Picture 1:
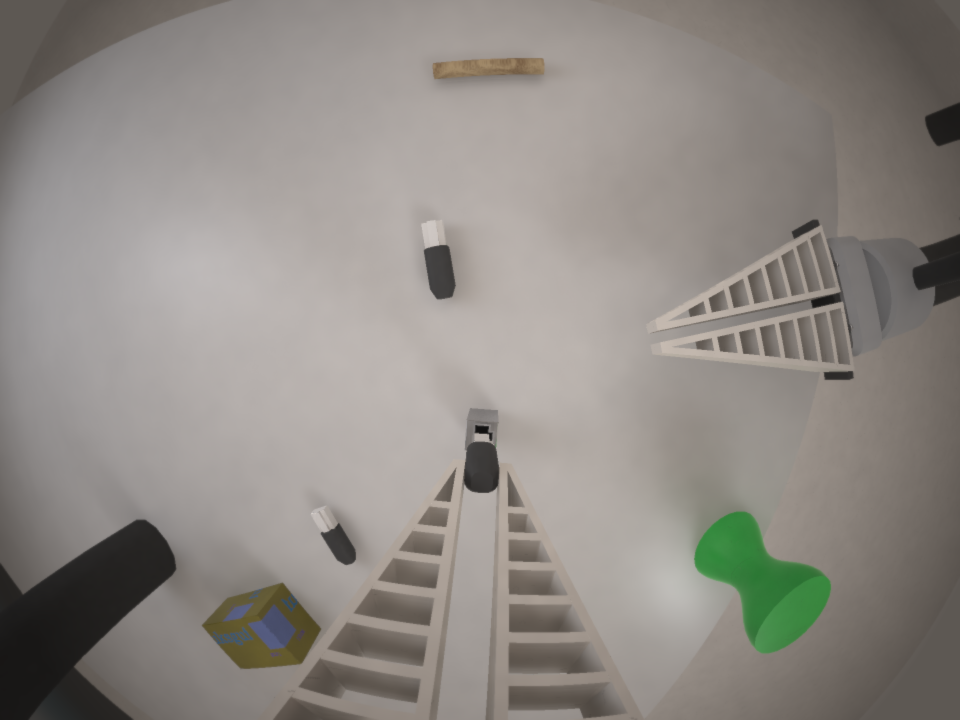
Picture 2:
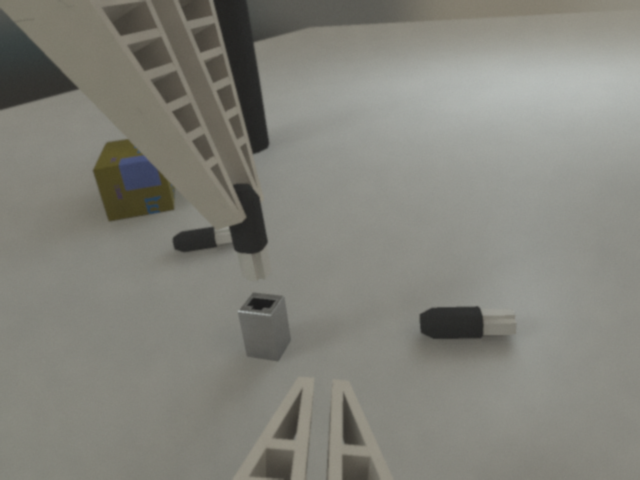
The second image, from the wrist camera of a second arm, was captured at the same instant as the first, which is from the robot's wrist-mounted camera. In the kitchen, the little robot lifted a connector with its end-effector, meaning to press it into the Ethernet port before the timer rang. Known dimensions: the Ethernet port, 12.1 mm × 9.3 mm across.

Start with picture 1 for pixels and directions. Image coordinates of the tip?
[480, 445]
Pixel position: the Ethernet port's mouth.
[481, 436]
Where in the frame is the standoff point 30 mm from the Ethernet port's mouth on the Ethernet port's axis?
[478, 456]
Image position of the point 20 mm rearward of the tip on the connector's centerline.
[481, 460]
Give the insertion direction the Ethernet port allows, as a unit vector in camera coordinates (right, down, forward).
[0.04, -0.10, 0.99]
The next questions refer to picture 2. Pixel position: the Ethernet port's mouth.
[261, 303]
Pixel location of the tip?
[257, 274]
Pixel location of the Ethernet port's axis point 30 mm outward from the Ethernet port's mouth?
[251, 246]
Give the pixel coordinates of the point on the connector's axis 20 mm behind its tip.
[249, 236]
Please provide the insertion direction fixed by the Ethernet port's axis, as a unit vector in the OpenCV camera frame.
[0.09, 0.89, 0.46]
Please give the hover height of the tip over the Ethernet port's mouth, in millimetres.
16
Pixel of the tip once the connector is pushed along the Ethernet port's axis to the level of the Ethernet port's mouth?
[262, 303]
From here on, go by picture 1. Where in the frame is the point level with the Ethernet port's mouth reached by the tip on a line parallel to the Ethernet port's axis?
[482, 435]
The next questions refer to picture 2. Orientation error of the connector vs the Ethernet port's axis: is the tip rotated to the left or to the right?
right
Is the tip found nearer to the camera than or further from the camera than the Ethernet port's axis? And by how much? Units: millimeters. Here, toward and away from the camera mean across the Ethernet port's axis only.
1 mm nearer
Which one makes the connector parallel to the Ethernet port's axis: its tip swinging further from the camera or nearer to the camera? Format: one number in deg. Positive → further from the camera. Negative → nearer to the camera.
-2
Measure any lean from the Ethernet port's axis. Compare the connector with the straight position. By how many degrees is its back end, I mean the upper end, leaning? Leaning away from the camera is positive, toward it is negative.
-2°
